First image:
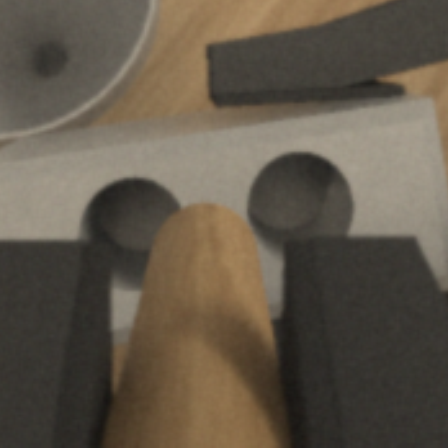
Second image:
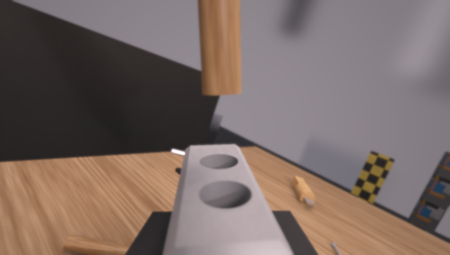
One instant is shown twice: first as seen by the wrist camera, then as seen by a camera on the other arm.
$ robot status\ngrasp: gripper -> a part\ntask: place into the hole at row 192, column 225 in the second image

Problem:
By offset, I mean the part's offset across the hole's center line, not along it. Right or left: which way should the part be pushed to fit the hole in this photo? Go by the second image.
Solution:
It should be pushed to the right.
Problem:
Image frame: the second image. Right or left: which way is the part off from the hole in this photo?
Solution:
It's off to the left.
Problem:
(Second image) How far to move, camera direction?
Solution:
11.9 mm toward the camera.
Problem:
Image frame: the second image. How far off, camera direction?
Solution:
11.9 mm too far from the camera.
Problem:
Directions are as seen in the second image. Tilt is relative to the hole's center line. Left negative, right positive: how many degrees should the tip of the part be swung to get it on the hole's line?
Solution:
-2°
